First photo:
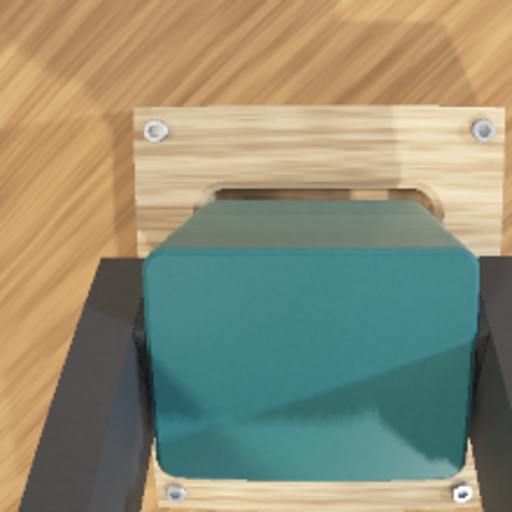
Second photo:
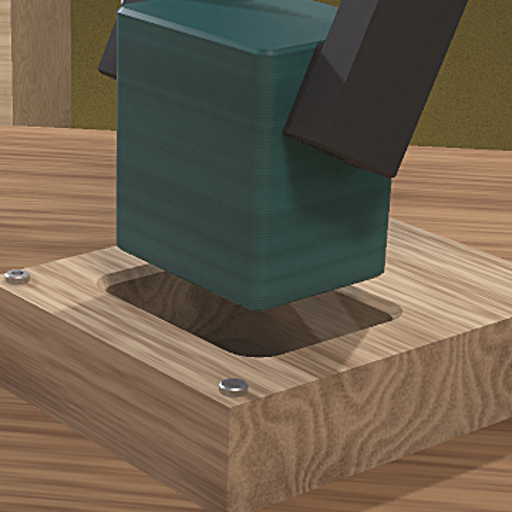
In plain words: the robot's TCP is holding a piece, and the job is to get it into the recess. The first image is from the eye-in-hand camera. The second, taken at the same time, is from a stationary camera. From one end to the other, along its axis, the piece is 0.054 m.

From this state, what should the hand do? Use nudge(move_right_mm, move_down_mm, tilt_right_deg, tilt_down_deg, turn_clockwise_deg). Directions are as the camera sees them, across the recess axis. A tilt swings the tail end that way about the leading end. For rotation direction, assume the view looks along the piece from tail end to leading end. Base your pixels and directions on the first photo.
nudge(1.3, 1.3, 0, 0, 0)
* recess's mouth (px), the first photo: (318, 280)
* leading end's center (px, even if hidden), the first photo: (312, 285)
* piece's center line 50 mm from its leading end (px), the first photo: (311, 365)
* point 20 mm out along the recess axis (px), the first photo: (319, 304)
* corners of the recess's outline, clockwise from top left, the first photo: (200, 189), (436, 189), (429, 365), (206, 365)
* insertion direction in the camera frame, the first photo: [0.00, -0.15, 0.99]
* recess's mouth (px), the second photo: (246, 296)
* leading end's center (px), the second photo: (247, 261)
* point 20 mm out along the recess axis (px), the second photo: (250, 211)
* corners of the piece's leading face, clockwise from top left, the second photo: (115, 247), (240, 215), (384, 275), (255, 313)
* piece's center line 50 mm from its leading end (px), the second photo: (256, 35)
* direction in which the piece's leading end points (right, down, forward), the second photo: [0.00, 0.89, 0.46]
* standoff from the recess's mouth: 9.0 mm
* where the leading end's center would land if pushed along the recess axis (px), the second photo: (245, 299)
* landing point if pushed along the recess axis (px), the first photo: (312, 275)
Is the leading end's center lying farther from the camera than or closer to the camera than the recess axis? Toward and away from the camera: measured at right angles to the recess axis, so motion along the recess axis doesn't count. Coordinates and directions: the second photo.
closer
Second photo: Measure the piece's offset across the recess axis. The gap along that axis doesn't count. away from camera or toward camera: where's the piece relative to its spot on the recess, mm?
toward camera, 1.9 mm
